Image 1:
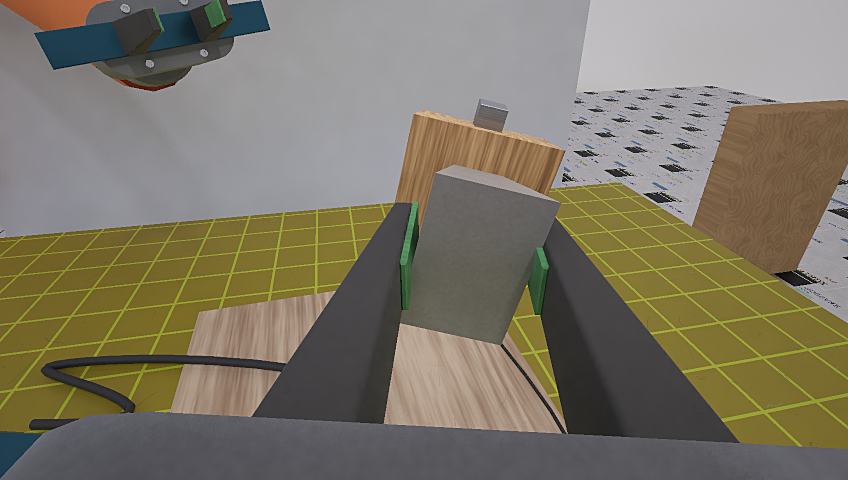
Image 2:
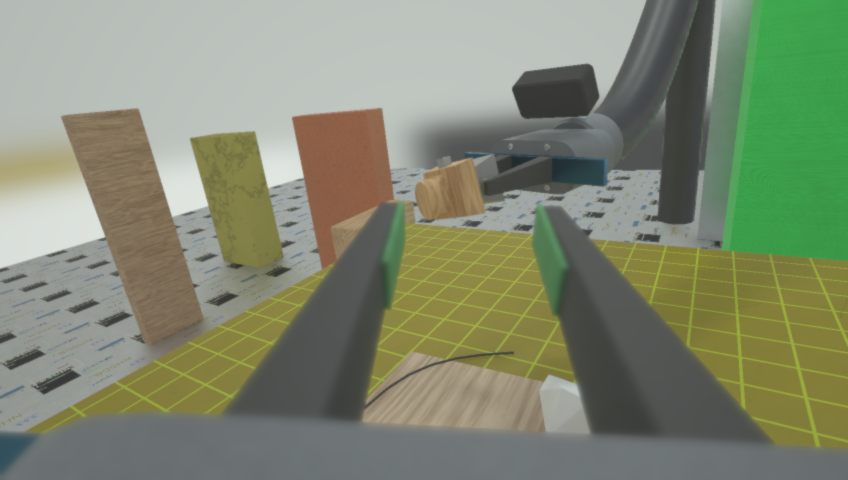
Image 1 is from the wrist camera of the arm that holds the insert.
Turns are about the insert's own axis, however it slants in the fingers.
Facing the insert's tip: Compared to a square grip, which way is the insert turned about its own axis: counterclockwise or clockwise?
counterclockwise

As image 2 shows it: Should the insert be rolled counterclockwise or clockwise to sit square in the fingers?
clockwise

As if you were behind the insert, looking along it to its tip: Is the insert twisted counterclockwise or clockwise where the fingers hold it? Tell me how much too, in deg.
13.1° clockwise
